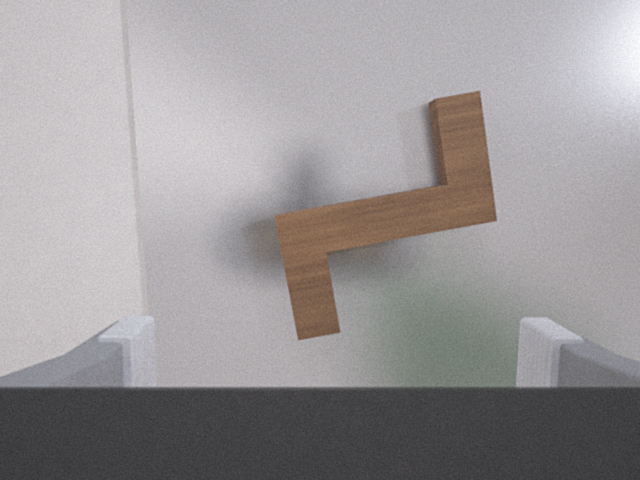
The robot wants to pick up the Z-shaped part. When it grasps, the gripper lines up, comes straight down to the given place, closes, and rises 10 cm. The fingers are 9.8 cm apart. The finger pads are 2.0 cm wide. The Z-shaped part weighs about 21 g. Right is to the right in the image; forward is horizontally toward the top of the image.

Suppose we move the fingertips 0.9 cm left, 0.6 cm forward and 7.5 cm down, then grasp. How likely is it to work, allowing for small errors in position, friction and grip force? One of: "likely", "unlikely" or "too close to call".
too close to call

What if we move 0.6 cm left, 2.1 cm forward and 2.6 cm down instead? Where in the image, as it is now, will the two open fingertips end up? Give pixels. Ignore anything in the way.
(158, 261) and (466, 264)

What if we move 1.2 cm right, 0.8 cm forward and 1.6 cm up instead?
(185, 347) and (596, 348)

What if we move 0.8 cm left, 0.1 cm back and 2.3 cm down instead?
(153, 332) and (462, 333)

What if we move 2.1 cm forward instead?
(152, 278) and (521, 281)

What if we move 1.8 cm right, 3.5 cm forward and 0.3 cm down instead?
(222, 226) and (583, 230)

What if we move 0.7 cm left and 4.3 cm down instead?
(170, 313) and (445, 315)
